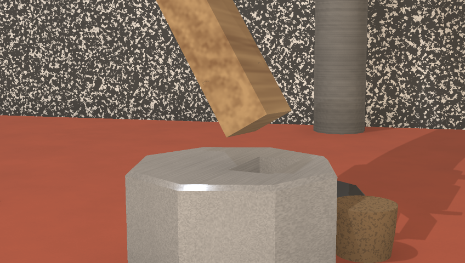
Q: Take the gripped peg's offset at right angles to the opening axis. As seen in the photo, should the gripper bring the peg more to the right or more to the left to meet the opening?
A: It should bring it more to the right.
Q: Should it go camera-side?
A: No.
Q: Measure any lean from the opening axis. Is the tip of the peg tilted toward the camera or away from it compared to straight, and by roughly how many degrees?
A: Toward the camera, 14.0°
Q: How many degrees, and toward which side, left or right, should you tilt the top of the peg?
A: 27.6 degrees, right
